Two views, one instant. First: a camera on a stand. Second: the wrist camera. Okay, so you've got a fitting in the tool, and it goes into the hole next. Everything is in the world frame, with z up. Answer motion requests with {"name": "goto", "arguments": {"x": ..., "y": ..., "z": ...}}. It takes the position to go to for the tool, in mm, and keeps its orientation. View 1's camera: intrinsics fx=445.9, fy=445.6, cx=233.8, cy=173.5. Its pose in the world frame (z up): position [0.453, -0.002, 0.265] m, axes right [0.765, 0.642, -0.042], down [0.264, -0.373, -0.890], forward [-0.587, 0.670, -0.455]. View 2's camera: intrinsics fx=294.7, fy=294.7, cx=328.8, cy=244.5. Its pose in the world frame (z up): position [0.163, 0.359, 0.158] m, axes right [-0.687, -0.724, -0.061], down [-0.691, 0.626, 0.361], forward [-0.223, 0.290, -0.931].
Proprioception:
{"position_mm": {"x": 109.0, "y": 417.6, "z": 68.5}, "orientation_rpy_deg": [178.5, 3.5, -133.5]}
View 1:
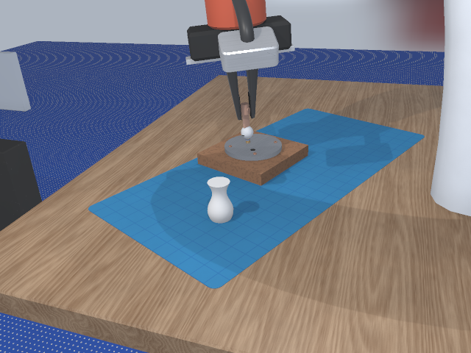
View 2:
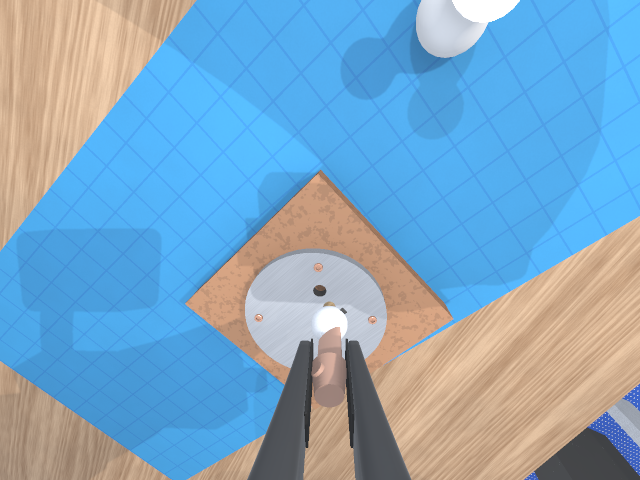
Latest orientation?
[178.5, 3.5, -133.5]
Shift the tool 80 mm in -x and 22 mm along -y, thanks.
{"name": "goto", "arguments": {"x": 29.0, "y": 395.6, "z": 68.5}}
